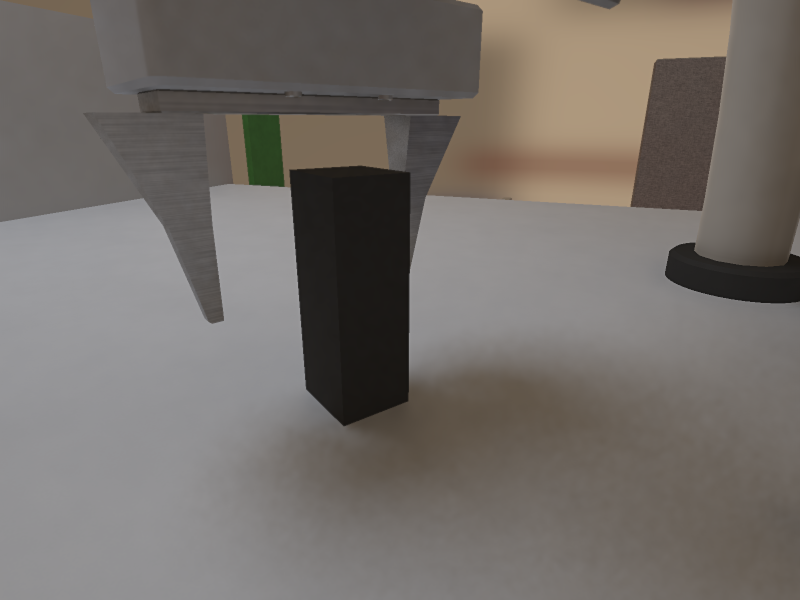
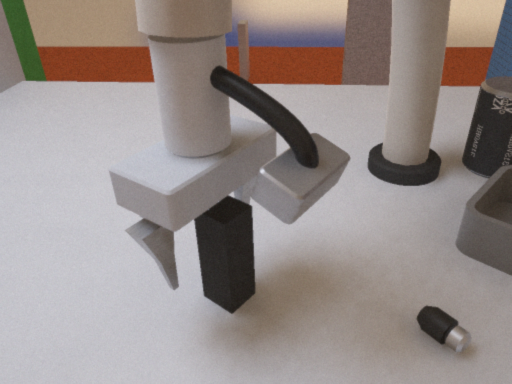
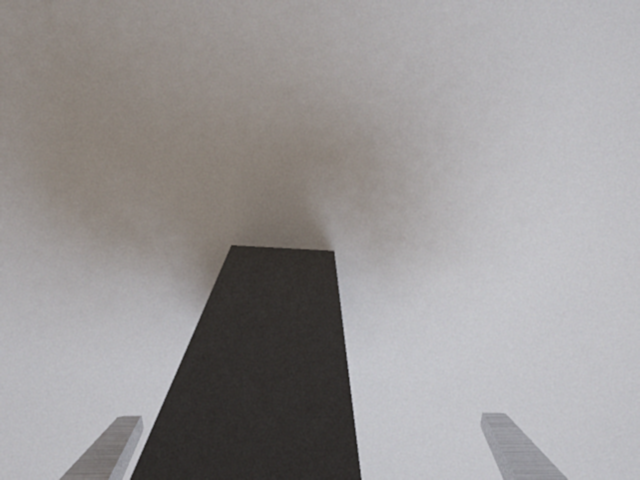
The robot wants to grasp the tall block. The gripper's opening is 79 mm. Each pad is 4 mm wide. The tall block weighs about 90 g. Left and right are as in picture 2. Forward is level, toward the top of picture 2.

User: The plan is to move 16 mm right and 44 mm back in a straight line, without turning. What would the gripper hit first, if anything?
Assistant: The tall block
